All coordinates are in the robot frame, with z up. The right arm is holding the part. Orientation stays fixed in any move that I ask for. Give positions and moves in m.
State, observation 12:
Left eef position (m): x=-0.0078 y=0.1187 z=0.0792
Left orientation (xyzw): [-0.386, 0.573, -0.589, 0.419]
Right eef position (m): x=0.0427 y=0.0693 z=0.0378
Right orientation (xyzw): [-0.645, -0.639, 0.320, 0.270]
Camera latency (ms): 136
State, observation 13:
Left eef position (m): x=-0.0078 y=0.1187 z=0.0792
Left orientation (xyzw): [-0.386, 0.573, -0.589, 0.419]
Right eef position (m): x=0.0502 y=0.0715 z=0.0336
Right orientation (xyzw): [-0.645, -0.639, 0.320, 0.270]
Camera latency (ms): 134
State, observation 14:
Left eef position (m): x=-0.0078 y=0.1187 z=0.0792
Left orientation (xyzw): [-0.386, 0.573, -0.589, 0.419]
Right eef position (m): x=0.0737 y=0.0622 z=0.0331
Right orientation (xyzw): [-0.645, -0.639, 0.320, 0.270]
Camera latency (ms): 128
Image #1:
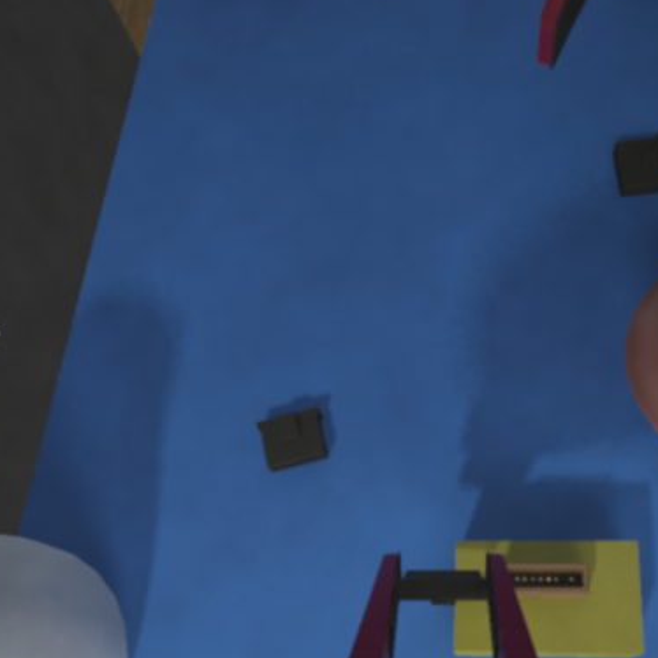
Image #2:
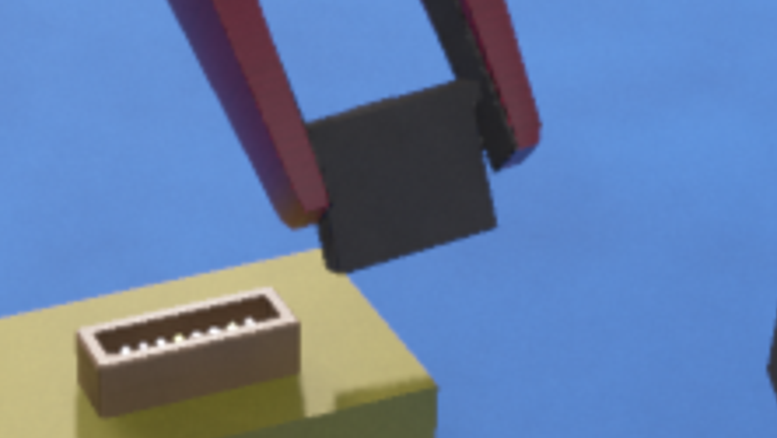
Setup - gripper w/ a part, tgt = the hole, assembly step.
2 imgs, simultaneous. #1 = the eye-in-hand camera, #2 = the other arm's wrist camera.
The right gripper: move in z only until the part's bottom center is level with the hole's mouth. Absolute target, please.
x=0.0737 y=0.0622 z=0.0306
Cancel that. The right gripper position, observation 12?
x=0.0427 y=0.0693 z=0.0378
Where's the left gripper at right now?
x=-0.0078 y=0.1187 z=0.0792
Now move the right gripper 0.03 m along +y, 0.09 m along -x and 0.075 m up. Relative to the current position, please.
x=-0.0900 y=0.0300 z=0.0750
